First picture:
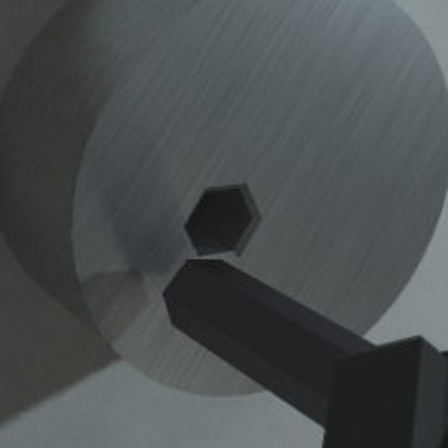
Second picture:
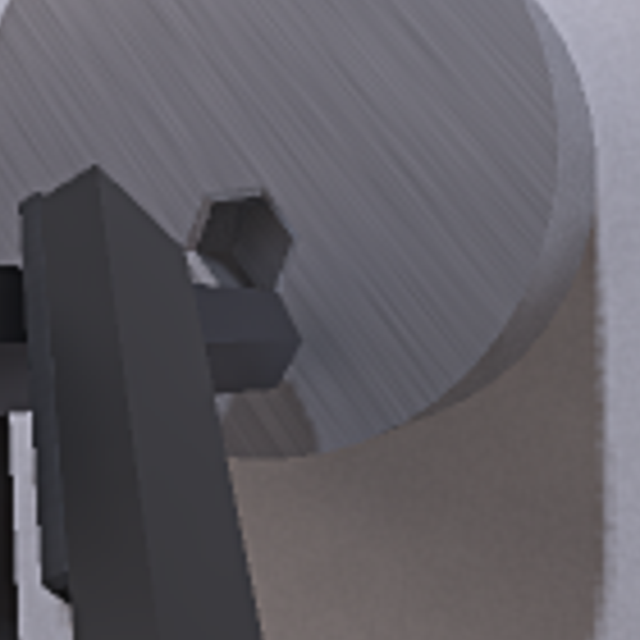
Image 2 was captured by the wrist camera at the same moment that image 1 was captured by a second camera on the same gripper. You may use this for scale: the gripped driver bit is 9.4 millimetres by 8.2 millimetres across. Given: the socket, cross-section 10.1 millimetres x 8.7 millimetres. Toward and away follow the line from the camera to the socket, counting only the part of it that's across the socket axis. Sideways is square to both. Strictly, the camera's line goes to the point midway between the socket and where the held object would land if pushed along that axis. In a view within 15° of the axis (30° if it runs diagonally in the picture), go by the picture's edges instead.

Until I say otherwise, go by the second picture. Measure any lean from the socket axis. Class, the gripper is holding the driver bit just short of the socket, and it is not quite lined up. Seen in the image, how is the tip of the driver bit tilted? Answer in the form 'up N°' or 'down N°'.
down 2.1°
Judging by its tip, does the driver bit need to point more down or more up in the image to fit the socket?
up
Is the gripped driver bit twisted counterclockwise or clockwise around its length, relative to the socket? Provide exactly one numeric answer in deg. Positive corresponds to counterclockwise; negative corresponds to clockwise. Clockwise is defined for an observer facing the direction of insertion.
-8.7
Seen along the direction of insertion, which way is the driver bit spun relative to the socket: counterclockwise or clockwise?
It's spun clockwise.
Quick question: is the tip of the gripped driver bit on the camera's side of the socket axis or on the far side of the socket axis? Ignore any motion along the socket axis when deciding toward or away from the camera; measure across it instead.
camera's side
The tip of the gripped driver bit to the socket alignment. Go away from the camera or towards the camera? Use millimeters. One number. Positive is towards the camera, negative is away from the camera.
-2.8
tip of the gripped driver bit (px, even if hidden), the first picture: (194, 290)
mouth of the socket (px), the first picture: (222, 223)
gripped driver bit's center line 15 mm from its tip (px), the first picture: (261, 331)
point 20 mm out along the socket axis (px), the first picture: (307, 272)
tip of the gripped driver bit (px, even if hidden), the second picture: (253, 337)
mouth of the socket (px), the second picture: (240, 244)
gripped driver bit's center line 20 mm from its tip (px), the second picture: (167, 337)
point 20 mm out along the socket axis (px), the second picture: (157, 239)
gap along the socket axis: 5.5 mm
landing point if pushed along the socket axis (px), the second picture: (273, 335)
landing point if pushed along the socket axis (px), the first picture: (173, 275)
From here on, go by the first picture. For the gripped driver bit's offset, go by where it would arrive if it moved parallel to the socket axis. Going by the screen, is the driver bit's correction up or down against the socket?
The correction is up on the screen.
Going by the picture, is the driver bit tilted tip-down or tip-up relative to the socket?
tip-down
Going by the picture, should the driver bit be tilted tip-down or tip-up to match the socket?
tip-up
